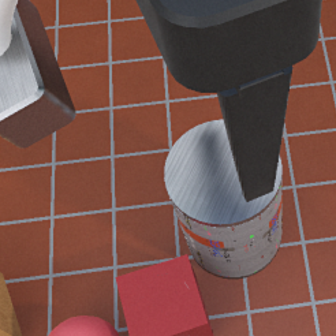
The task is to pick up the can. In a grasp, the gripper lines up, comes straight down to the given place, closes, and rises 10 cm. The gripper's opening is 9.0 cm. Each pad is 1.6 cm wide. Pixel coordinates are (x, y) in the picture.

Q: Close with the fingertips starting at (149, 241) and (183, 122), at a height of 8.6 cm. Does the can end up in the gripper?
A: No.
